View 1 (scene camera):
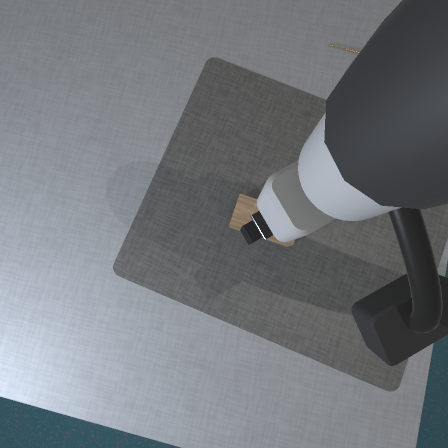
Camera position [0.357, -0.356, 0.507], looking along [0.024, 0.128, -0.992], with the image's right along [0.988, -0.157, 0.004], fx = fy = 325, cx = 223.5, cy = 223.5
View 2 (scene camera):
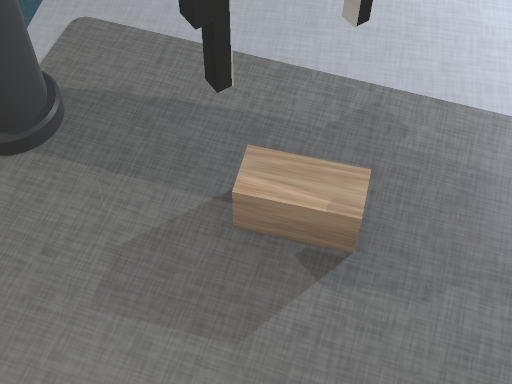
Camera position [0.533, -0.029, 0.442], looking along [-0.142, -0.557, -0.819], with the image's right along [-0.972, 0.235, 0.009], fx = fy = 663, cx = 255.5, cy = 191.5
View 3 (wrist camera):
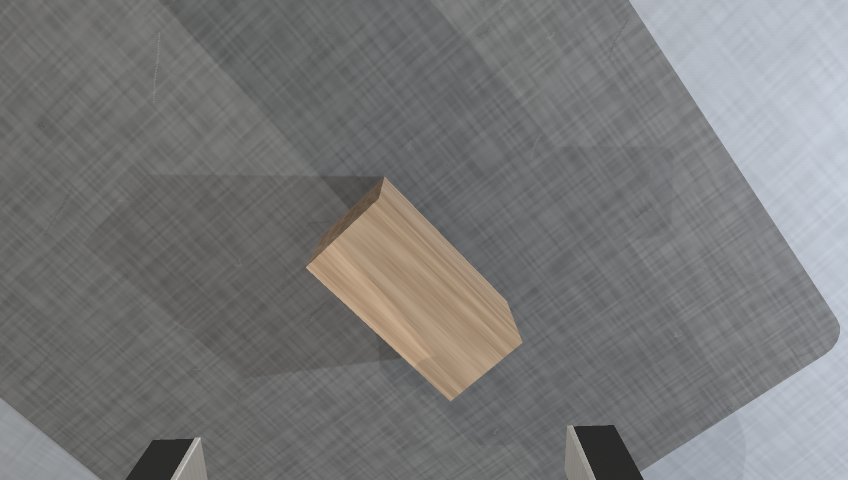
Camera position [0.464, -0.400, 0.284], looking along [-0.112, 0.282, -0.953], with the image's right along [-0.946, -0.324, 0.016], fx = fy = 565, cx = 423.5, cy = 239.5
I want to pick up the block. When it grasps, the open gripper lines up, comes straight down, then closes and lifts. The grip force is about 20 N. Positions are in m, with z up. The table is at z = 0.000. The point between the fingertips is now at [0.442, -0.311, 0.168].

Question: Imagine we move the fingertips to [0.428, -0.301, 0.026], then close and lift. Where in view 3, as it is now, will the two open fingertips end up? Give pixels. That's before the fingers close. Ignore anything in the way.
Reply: [331, 288] and [510, 282]

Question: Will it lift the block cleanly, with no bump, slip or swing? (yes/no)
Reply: yes

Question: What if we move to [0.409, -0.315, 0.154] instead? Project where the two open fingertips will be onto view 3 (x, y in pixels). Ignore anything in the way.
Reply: [345, 445] and [668, 435]

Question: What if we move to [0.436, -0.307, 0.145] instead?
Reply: [250, 423] and [558, 413]
